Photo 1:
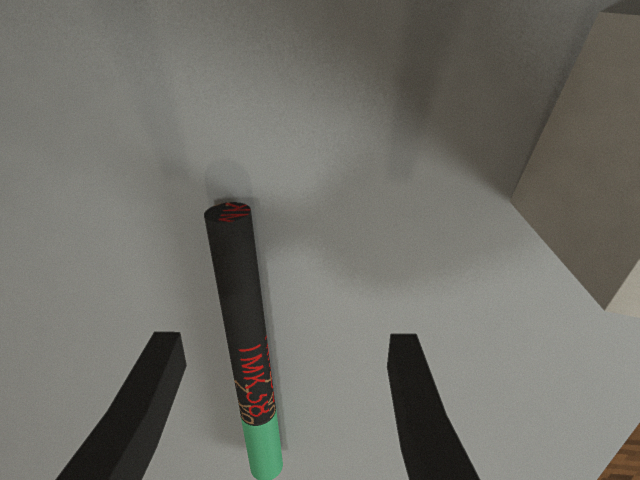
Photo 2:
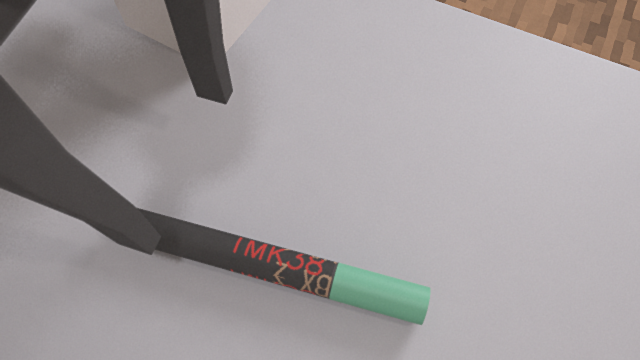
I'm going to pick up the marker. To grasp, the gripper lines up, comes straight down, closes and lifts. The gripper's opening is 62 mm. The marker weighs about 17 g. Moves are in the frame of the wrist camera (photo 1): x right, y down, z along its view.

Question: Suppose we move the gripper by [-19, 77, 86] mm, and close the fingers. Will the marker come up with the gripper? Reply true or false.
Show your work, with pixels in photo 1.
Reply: Open fingertips: [198, 462] and [323, 463]
Their height above the table: 8 mm
Way in: clear.
The fingers overlap it by 8 mm from their tips.
Width at the pads: 15 mm
Once gripped, the pads press on it head-on.
Weight: about 17 g
Center of mass: [250, 362], 67 mm horizontally from the middle of where it's gripped
The pads can hold that.
Answer: true

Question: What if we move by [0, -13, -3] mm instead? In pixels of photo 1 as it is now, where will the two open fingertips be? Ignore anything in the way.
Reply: [180, 307] and [389, 309]

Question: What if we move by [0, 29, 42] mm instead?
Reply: [216, 397] and [372, 398]
